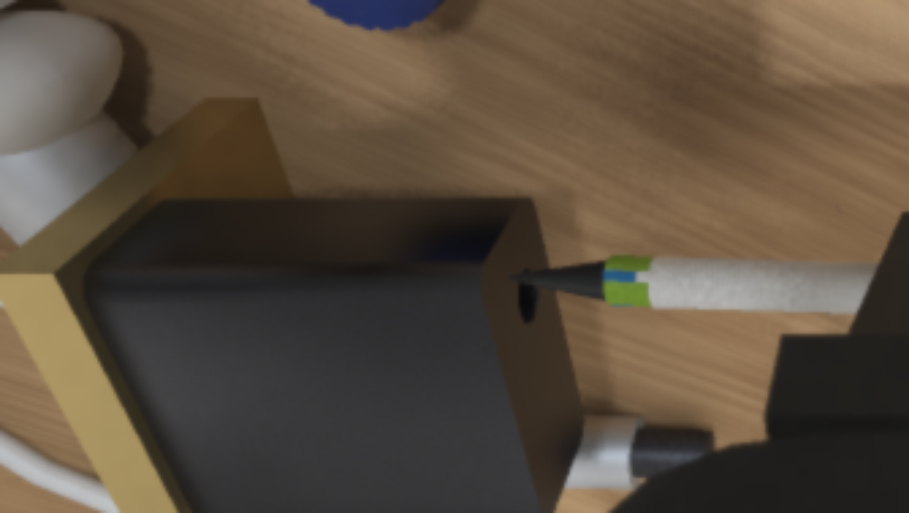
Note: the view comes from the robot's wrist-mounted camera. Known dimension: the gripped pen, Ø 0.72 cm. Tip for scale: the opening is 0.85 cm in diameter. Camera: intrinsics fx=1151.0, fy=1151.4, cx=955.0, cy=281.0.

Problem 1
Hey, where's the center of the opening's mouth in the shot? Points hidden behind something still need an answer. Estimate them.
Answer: (528, 295)
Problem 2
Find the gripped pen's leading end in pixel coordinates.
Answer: (510, 277)
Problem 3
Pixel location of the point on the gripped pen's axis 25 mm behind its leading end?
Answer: (685, 282)
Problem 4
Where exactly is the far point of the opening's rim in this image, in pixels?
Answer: (538, 295)
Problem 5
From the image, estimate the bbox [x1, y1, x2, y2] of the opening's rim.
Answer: [518, 268, 538, 323]
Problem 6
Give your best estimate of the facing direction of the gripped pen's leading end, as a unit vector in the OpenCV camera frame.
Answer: [-1.00, -0.03, 0.04]
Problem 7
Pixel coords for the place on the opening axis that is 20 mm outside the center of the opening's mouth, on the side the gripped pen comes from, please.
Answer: (657, 295)
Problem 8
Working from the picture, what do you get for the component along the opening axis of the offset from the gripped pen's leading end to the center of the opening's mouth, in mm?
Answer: 3.5 mm
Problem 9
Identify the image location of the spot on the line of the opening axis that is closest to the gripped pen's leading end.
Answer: (551, 295)
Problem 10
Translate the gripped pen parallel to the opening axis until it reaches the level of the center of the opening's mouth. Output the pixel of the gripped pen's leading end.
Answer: (485, 277)
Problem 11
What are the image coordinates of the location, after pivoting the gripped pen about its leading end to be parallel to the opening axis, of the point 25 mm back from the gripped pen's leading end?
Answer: (688, 276)
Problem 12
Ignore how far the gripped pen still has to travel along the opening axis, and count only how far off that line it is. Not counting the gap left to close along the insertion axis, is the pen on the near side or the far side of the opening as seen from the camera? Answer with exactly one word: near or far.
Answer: near
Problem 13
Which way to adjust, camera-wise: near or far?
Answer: Far.
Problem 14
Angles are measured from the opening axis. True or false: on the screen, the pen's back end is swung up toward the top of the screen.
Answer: False
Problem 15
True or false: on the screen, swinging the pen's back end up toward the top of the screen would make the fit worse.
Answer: False
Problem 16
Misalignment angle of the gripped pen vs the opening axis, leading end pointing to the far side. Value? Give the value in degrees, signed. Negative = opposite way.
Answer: 3
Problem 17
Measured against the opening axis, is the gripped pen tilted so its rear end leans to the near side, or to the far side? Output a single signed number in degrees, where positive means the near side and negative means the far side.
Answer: 3
